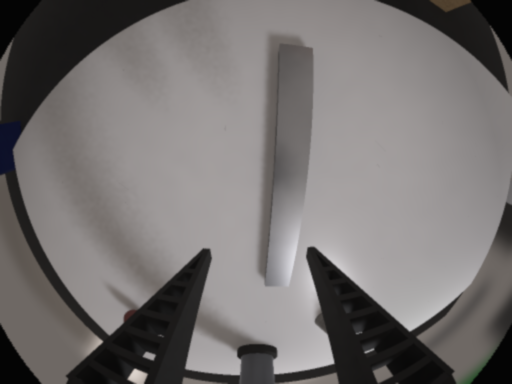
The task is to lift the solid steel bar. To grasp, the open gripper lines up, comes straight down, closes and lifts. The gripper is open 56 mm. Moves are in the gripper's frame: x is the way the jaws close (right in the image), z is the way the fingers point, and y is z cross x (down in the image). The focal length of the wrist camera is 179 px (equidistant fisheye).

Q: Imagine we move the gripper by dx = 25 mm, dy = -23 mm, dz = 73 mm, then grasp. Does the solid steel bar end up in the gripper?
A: Yes
